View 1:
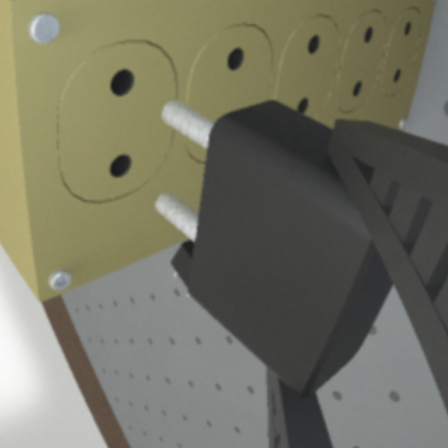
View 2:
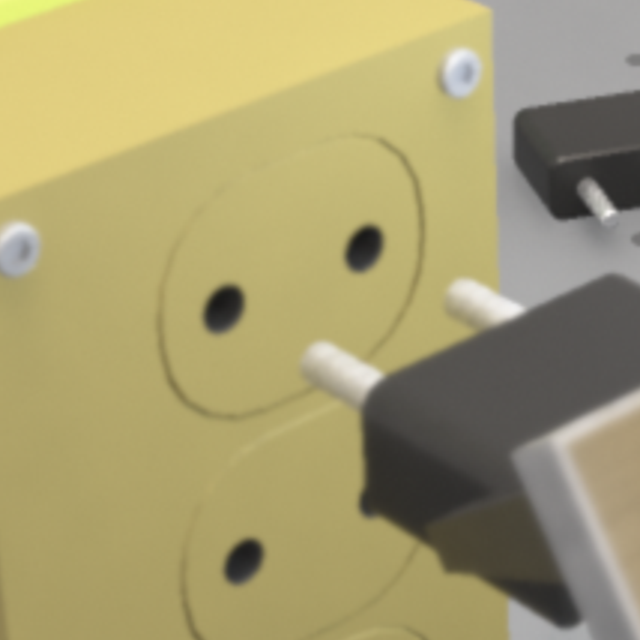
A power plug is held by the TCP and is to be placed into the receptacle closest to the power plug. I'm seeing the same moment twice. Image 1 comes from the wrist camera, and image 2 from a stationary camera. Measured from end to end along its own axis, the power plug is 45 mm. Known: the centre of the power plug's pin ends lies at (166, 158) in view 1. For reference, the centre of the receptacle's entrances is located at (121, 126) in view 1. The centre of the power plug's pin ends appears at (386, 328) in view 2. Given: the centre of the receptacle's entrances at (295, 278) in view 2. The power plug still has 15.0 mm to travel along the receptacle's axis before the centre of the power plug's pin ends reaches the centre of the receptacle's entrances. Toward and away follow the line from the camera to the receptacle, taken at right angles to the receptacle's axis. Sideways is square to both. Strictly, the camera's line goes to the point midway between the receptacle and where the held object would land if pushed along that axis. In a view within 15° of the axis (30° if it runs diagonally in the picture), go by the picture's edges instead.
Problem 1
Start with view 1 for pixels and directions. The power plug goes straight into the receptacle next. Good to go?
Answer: Yes. It's lined up and straight, so slide it straight in.
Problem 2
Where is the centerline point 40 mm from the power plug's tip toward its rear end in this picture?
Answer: (343, 286)
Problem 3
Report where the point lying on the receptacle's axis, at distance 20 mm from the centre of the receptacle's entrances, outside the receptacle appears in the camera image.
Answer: (183, 170)
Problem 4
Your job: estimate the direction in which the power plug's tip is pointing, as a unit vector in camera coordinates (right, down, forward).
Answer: [-0.57, -0.43, 0.70]
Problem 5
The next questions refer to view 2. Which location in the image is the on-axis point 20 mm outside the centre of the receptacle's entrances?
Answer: (418, 345)
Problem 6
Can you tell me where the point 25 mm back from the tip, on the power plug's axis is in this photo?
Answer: (551, 420)
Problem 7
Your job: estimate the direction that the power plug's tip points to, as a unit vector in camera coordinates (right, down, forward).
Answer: [-0.66, -0.35, 0.67]
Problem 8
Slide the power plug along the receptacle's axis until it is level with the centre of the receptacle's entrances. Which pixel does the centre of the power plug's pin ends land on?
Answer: (295, 278)
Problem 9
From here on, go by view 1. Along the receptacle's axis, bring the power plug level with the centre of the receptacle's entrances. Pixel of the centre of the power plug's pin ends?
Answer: (121, 126)
